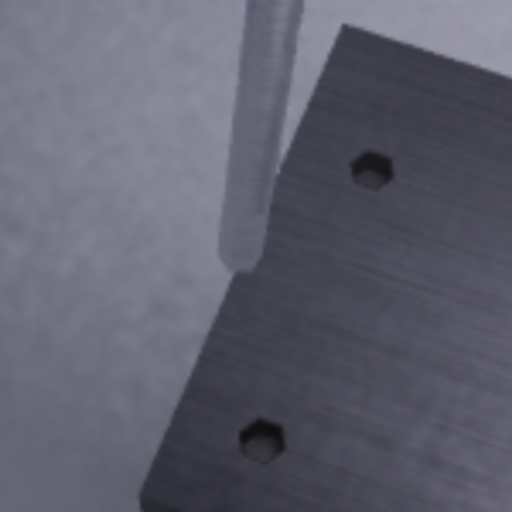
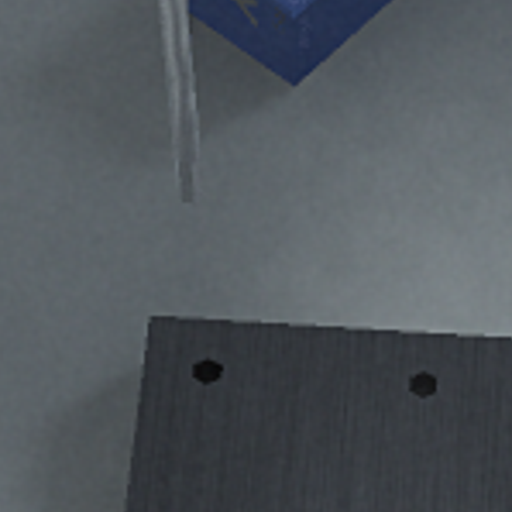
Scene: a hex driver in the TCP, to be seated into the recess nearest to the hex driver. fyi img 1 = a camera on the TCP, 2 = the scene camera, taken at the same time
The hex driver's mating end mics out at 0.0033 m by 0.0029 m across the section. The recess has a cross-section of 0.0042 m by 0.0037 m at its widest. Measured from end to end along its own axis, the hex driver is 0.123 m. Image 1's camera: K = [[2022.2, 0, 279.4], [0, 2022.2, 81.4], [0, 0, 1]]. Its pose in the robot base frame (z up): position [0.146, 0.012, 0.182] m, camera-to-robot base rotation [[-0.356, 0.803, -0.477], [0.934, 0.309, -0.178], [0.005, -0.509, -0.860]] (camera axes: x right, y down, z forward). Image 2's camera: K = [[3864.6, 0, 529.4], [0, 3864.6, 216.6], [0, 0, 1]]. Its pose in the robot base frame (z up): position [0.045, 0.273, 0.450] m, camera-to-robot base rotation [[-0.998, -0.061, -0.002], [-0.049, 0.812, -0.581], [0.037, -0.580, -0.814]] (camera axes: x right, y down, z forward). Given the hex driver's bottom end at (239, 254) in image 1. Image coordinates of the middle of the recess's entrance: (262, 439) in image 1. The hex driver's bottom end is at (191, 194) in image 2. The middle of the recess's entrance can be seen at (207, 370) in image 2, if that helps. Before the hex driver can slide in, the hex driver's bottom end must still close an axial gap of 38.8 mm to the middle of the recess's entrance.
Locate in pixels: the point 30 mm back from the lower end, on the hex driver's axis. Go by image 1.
(268, 52)
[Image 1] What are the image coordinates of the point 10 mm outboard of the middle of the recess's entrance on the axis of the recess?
(262, 397)
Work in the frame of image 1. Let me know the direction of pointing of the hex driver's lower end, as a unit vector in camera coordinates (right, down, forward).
[-0.07, 0.48, 0.88]
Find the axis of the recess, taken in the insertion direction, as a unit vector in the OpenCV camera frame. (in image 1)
[0.00, 0.51, 0.86]
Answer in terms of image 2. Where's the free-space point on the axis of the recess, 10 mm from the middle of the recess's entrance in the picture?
(205, 329)
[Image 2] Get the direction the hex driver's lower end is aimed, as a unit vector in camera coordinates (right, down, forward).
[-0.03, 0.52, 0.86]
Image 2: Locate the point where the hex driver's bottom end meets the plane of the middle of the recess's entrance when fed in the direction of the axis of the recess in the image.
(200, 361)
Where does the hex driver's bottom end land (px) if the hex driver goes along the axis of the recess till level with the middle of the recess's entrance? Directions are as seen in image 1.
(244, 444)
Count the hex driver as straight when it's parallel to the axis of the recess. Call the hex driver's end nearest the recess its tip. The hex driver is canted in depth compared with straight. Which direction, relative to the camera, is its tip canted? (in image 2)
Away from the camera
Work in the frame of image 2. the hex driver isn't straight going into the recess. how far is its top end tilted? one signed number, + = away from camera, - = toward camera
-4°
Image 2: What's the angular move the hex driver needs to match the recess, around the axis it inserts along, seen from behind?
22 degrees clockwise
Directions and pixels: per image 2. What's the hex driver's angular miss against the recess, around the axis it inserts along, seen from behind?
22 degrees counterclockwise
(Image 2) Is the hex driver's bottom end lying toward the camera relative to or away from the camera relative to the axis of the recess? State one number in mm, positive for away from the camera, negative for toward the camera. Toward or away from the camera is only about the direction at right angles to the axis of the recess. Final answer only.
+1
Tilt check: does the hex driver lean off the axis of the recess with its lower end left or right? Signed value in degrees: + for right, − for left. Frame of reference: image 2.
+1
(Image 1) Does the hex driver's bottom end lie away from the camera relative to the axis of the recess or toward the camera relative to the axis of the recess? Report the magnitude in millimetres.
0 mm
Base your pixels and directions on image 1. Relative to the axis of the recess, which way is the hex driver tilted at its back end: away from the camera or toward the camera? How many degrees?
Toward, 2°
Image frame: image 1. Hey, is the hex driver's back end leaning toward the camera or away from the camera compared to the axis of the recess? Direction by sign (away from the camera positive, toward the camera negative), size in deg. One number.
-2
